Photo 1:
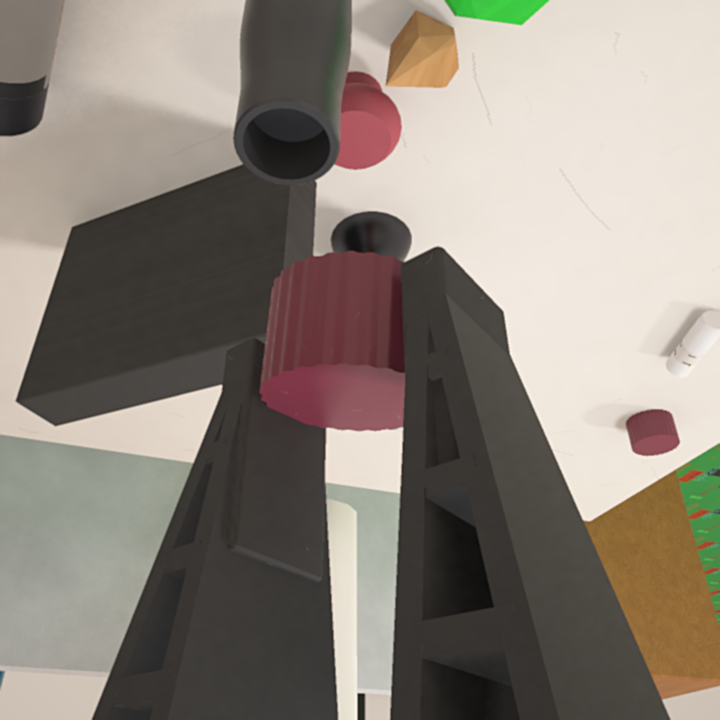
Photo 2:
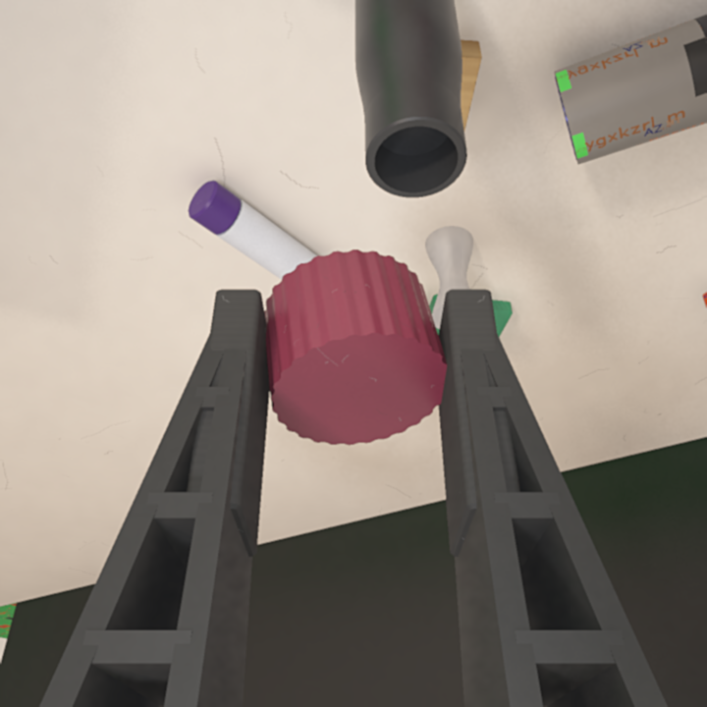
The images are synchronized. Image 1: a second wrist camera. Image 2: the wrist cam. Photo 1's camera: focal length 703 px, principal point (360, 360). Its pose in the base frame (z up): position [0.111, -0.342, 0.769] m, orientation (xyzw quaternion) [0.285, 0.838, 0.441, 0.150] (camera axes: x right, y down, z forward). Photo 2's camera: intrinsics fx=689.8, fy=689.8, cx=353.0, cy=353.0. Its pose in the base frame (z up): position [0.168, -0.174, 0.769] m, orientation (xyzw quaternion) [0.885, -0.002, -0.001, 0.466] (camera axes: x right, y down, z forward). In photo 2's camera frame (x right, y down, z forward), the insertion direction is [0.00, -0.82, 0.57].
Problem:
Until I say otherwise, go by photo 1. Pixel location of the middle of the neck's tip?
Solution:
(286, 145)
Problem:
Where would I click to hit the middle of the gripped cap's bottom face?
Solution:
(358, 299)
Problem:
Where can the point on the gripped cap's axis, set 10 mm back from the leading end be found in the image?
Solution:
(354, 353)
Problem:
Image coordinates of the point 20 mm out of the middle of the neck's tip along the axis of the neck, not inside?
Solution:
(280, 213)
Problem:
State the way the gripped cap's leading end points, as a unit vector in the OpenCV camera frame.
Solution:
[0.05, -0.91, 0.41]
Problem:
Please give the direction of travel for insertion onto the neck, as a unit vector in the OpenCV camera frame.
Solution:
[0.00, -0.82, 0.57]
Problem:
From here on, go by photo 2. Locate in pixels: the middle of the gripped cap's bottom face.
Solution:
(345, 312)
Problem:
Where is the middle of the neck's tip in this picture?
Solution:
(416, 161)
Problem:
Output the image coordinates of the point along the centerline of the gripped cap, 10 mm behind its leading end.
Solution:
(353, 355)
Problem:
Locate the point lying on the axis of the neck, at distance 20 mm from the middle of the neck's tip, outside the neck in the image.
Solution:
(421, 226)
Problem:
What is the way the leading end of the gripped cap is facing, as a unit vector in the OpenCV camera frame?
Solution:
[-0.15, -0.75, 0.64]
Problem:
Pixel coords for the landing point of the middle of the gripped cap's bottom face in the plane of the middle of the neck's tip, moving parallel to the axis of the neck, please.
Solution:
(346, 142)
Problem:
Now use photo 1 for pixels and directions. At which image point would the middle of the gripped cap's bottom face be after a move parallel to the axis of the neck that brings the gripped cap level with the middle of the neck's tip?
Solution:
(358, 124)
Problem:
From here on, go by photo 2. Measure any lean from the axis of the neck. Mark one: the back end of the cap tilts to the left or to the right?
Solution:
right
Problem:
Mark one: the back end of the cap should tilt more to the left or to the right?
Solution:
left
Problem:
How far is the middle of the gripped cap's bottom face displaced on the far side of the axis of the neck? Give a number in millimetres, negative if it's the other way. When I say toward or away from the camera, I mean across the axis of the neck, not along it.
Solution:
-6
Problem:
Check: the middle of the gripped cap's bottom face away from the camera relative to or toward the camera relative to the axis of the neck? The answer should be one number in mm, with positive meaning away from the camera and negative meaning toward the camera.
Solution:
-6
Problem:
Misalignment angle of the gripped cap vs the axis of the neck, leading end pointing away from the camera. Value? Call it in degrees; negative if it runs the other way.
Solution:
6
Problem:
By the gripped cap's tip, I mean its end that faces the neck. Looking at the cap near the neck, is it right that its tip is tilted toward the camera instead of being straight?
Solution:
No
